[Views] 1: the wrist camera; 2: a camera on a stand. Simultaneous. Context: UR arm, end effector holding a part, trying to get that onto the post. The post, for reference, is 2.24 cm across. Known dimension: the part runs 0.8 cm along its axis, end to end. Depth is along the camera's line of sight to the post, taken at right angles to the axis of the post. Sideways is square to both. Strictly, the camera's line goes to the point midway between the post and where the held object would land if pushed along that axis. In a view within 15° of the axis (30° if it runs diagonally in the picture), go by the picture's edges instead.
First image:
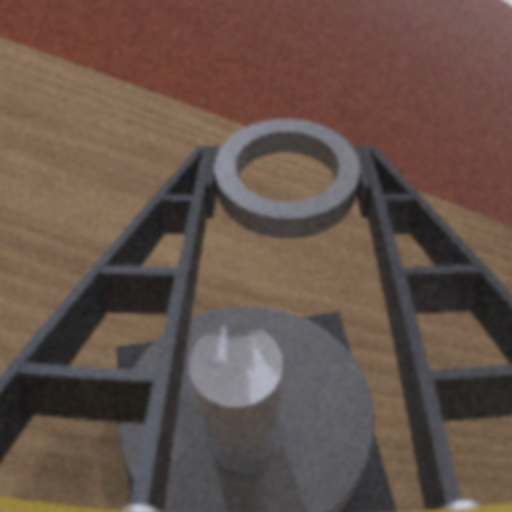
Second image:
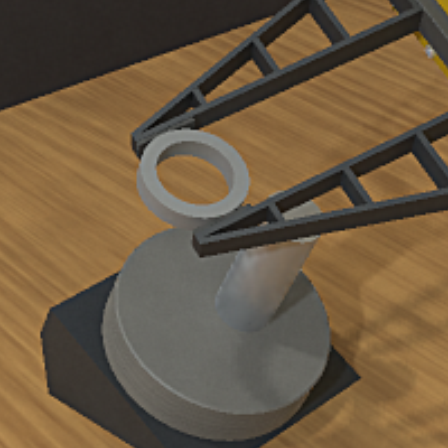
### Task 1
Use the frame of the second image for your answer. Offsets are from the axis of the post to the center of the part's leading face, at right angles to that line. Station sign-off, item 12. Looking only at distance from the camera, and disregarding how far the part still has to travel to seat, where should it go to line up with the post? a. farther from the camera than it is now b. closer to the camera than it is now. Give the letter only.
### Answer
a
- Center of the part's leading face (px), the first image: (286, 186)
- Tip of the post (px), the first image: (235, 363)
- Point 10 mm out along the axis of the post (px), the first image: (233, 344)
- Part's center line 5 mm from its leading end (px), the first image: (287, 172)
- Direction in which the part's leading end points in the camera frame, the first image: [-0.01, 0.73, 0.68]
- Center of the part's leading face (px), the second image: (190, 186)
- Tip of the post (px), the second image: (294, 216)
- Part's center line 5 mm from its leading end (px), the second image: (193, 177)
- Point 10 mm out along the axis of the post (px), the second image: (303, 198)
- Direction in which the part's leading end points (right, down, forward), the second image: [-0.22, 0.60, 0.77]
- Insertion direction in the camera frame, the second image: [-0.28, 0.62, 0.73]
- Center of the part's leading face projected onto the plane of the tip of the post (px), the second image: (176, 217)
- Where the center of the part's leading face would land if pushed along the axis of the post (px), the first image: (286, 226)
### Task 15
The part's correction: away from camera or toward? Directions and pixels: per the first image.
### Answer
Toward the camera.
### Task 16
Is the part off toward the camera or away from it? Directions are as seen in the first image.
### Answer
away
